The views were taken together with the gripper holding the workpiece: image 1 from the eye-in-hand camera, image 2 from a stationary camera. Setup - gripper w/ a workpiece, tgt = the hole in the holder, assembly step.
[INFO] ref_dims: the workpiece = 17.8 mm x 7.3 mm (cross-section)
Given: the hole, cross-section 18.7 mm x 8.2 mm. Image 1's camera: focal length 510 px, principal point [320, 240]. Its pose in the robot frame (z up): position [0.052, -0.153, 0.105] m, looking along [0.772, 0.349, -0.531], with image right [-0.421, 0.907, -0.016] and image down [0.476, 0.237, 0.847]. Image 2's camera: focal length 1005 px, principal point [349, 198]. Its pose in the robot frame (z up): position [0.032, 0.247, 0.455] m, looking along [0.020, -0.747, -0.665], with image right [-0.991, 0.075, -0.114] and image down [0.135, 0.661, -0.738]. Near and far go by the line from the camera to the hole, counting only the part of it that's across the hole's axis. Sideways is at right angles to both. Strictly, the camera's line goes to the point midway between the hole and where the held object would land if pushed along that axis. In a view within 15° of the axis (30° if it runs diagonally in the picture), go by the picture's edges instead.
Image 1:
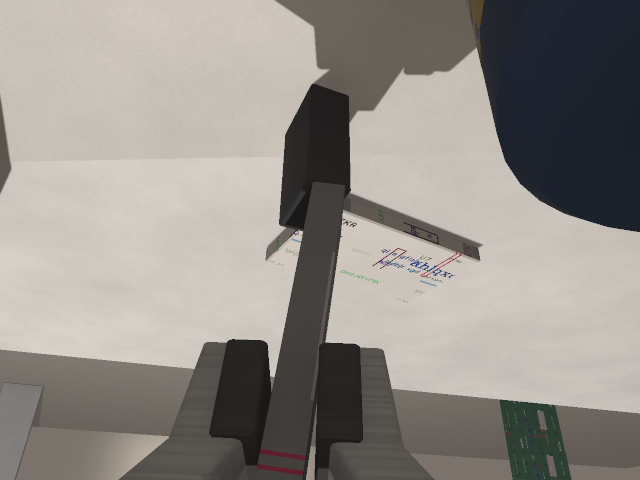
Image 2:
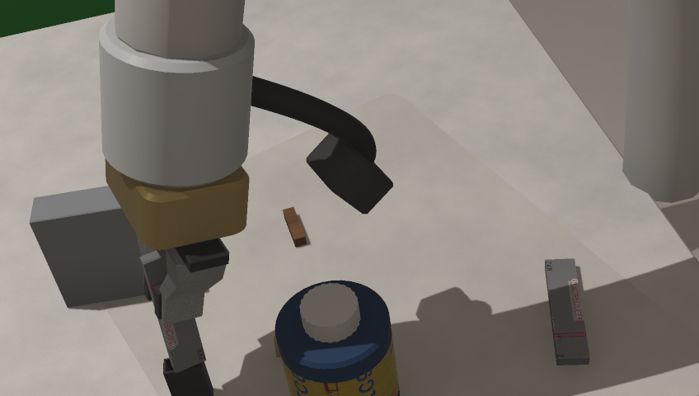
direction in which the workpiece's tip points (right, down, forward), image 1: [0.14, -0.81, 0.58]
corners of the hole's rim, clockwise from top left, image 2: [165, 359], [199, 354], [199, 366], [165, 371]
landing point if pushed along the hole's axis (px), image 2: [189, 365]
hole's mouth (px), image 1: [313, 209]
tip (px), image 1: [328, 206]
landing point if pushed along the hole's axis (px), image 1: [328, 202]
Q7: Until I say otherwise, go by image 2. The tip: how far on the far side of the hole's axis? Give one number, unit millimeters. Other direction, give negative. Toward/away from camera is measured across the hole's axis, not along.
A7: -3.3
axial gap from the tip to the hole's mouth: 1.0 mm
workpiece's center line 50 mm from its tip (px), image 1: [293, 414]
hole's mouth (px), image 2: [182, 363]
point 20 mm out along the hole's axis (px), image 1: [310, 281]
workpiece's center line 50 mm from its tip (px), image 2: [169, 293]
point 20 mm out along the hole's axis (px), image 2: [173, 339]
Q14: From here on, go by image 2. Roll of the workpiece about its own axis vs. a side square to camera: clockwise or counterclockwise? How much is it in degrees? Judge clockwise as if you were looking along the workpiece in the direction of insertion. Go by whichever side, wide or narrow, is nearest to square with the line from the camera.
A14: counterclockwise, 9°
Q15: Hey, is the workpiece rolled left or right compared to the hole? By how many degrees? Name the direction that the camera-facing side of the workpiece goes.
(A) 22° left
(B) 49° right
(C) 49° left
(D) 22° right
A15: D
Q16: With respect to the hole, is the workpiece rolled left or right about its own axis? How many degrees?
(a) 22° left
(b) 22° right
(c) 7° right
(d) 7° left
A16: b
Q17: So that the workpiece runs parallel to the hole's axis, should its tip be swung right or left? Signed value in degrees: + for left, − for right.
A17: -3
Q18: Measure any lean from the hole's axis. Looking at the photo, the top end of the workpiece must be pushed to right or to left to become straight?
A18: left
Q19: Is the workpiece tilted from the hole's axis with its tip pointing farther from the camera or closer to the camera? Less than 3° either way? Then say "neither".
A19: closer
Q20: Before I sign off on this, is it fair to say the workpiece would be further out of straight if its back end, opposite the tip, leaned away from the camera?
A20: Yes
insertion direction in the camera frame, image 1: [0.02, -0.85, 0.53]
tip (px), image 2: [189, 363]
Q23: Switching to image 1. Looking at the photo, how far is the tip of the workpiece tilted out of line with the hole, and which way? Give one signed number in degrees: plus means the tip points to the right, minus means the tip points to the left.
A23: 7°
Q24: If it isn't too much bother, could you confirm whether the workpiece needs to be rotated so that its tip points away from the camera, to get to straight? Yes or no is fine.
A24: No
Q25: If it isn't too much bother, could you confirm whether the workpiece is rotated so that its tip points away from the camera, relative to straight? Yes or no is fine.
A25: Yes
